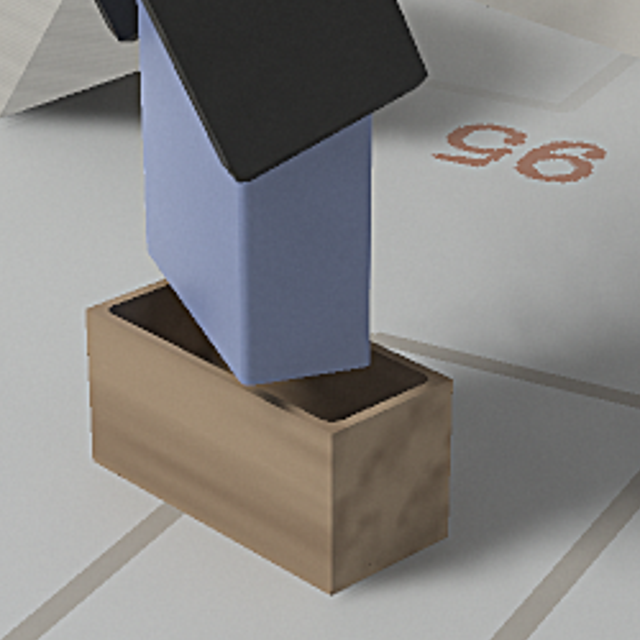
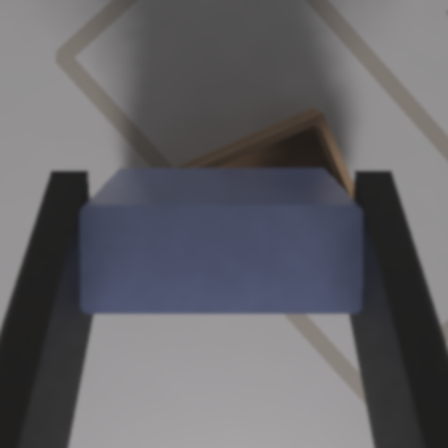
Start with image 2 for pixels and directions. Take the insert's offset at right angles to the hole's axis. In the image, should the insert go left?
No
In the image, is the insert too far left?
Yes
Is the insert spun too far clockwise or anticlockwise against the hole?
clockwise
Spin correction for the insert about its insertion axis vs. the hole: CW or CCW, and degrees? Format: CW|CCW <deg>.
CCW 23.7
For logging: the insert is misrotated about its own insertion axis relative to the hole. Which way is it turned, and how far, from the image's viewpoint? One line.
clockwise 23.7 degrees
